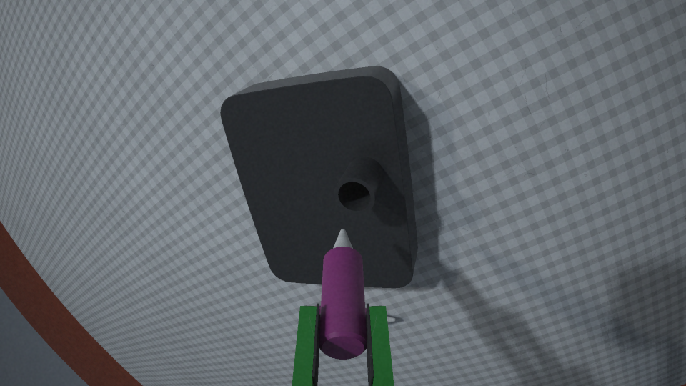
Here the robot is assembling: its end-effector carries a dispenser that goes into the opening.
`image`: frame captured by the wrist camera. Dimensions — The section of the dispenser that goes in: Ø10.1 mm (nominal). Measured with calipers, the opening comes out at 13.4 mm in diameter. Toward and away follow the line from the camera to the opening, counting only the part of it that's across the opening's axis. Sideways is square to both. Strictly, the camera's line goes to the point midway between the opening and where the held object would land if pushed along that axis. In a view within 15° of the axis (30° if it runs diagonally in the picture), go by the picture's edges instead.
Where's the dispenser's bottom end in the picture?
x=343, y=230

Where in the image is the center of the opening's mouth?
x=354, y=196

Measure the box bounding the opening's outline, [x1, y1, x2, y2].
[338, 181, 370, 210]

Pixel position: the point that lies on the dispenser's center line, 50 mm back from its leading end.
x=343, y=331

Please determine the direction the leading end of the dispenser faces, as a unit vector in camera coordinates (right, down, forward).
[0.00, -0.53, 0.85]

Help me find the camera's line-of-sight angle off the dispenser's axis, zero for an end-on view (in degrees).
38 degrees

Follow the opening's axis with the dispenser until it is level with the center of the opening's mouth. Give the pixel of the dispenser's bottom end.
x=347, y=221

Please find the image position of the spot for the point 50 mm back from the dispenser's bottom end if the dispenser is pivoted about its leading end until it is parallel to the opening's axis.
x=298, y=322

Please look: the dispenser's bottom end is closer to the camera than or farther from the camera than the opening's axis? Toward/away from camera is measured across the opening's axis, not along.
farther
